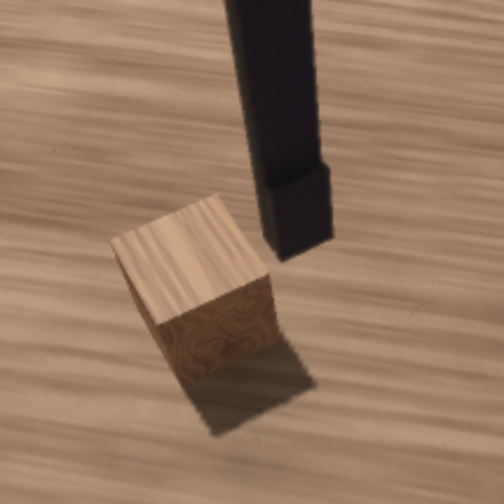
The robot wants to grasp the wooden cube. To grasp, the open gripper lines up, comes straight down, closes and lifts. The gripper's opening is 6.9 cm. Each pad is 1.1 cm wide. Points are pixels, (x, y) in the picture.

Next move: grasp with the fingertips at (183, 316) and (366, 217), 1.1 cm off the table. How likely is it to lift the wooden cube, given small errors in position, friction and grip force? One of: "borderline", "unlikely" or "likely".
unlikely
